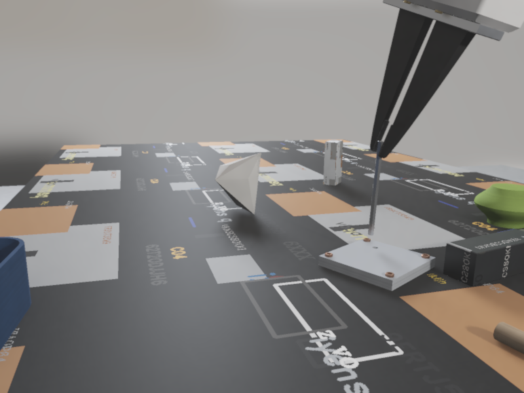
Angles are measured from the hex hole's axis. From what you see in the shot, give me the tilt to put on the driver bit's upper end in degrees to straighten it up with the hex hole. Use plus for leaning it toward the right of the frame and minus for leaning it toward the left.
-2°

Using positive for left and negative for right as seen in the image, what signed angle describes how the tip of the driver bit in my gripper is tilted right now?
2°

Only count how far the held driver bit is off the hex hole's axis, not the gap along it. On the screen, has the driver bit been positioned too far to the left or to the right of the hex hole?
It has been positioned too far to the left.

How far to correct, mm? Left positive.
-4.3 mm

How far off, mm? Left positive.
4.3 mm
